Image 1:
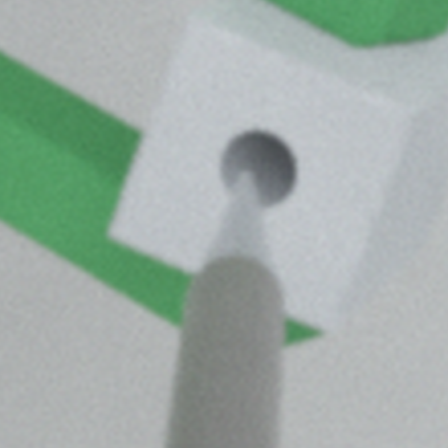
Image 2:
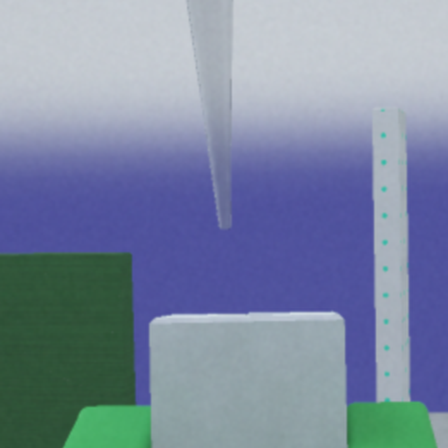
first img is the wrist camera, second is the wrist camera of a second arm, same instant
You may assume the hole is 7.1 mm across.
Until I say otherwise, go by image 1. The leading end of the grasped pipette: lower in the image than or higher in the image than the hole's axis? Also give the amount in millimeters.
Higher, 1.5 mm
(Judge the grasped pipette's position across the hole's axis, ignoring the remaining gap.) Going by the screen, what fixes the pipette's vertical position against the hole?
Bring it lower
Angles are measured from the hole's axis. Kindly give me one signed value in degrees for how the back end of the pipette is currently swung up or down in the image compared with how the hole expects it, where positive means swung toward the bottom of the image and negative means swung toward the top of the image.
+2°
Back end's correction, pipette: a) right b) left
b
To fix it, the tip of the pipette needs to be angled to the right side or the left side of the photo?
It needs to be angled to the right side.
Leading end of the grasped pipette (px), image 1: (247, 178)
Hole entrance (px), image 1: (258, 169)
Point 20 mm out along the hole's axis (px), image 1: (188, 219)
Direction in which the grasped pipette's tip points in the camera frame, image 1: [0.00, -0.23, 0.97]
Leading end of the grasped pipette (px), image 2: (224, 227)
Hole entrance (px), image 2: (244, 315)
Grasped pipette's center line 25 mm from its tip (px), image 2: (212, 39)
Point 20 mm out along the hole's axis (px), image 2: (241, 147)
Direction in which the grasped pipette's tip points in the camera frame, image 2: [0.08, 0.96, -0.28]
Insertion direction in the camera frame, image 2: [0.02, 1.00, -0.02]
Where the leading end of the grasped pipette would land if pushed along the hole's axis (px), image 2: (226, 315)
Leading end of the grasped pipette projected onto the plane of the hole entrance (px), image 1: (282, 153)
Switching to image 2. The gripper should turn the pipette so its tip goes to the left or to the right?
So the tip goes to the left.
